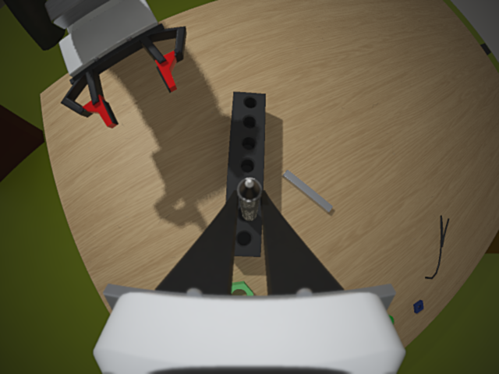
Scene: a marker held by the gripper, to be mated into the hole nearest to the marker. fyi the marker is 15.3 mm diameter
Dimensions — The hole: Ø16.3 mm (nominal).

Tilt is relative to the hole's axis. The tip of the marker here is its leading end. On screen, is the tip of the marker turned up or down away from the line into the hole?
down
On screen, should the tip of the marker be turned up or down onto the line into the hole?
up
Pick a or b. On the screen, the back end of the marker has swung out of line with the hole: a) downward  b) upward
b
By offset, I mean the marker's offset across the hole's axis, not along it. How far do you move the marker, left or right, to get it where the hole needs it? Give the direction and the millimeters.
4 mm left
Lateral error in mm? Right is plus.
4 mm
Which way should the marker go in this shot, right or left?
It should go left.
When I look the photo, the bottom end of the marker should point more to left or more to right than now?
left
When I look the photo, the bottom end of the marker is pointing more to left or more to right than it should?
right
